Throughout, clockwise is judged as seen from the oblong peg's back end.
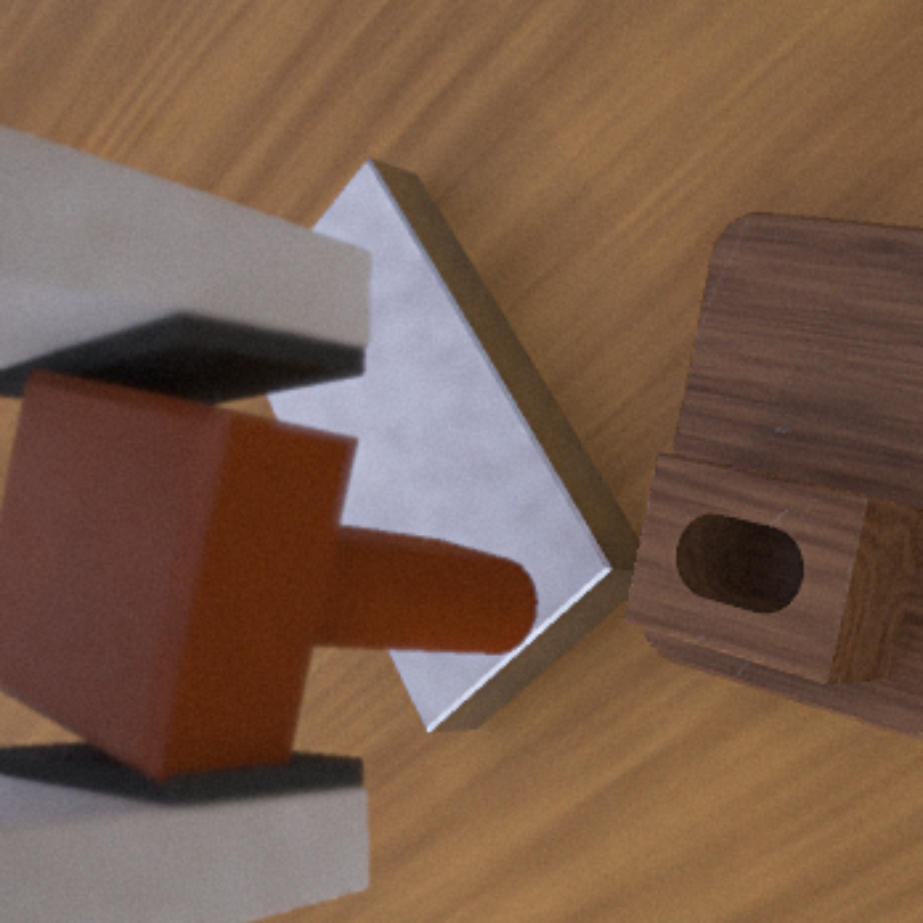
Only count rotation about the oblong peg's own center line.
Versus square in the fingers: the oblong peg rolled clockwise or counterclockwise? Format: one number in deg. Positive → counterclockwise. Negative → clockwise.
-15
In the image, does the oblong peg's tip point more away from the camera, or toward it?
away
